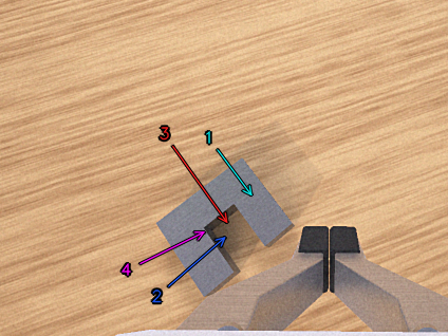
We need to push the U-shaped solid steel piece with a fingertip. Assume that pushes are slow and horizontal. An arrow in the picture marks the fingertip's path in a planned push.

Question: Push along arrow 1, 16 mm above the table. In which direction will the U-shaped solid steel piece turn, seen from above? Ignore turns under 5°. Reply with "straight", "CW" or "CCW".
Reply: CW
